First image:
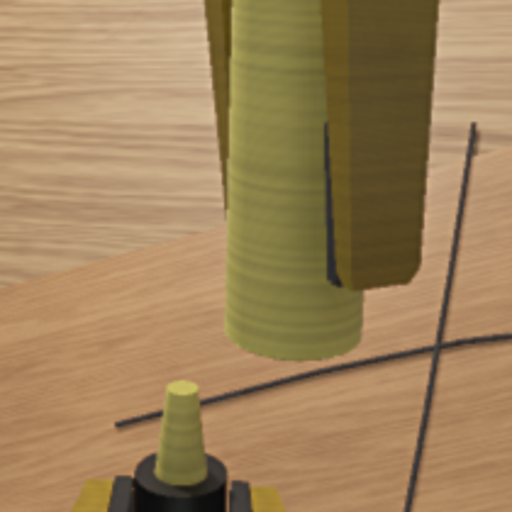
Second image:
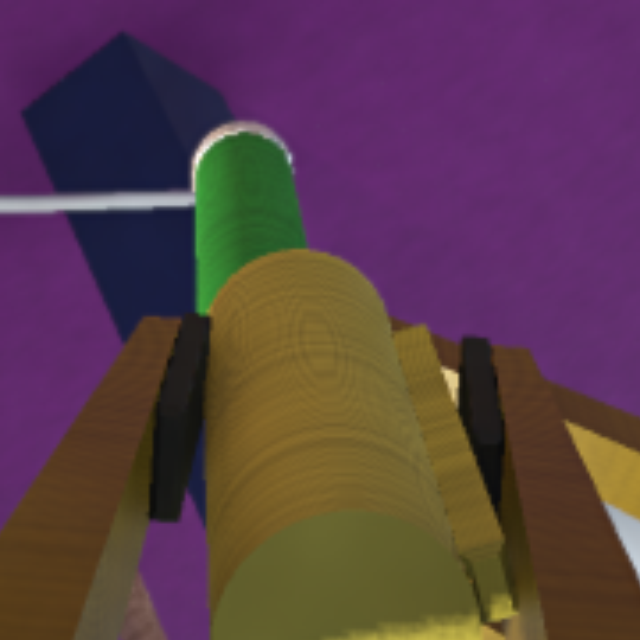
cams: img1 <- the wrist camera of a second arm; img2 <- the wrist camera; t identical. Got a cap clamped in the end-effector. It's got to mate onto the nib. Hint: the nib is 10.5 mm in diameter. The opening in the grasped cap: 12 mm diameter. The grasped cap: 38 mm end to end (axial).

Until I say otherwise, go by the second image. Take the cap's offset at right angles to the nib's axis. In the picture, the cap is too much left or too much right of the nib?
Too much right
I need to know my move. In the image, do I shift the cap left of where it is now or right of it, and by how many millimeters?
Left of it, 3 mm
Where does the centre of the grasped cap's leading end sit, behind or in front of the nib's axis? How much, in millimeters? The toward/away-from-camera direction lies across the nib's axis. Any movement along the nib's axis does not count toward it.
12 mm in front
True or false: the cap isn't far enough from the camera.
True
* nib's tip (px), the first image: (182, 387)
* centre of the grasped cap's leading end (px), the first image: (292, 334)
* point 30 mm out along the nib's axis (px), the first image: (187, 93)
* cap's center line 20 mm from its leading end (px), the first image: (299, 145)
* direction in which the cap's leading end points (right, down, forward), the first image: [-0.02, 0.99, 0.17]
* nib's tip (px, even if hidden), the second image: (277, 471)
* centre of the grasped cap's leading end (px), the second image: (296, 340)
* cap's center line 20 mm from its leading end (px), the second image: (318, 471)
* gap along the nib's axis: 4 mm
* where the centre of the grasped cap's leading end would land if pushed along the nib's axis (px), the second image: (292, 318)
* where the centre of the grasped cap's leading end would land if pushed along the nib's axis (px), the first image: (291, 370)
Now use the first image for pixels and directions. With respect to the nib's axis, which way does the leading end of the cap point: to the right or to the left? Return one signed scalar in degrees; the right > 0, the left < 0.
0
